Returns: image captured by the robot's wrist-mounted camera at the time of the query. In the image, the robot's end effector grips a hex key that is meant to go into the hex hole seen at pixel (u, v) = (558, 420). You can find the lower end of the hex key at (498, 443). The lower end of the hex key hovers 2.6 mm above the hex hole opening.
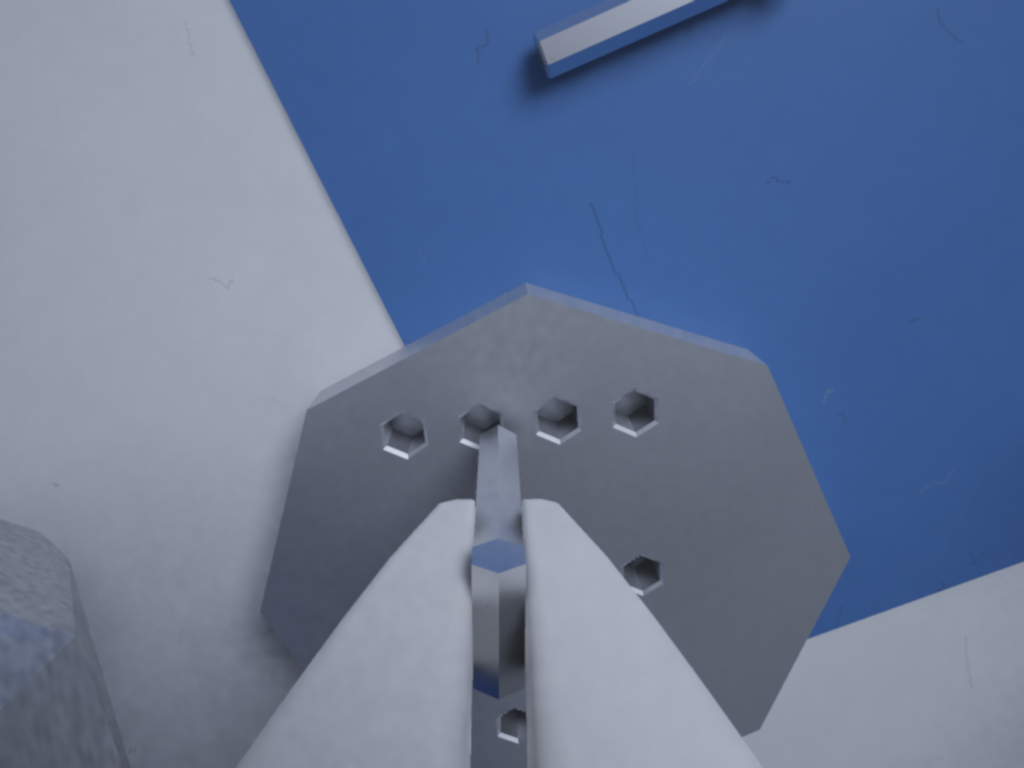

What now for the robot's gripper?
Twist the hex key 6 degrees anticlockwise, as seen from its tail end. Move the hex key 10.1 mm to the right and 1.8 mm nearer to the camera. Then slide it straight in.

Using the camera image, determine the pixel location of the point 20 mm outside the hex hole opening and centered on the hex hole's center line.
(570, 475)

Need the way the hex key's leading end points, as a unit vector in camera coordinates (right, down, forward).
[-0.02, -0.31, 0.95]

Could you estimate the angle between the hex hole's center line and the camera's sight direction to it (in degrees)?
23 degrees

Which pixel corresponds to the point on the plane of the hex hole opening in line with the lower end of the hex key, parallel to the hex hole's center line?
(498, 436)

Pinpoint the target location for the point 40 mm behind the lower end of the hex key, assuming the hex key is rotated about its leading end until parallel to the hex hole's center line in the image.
(498, 597)
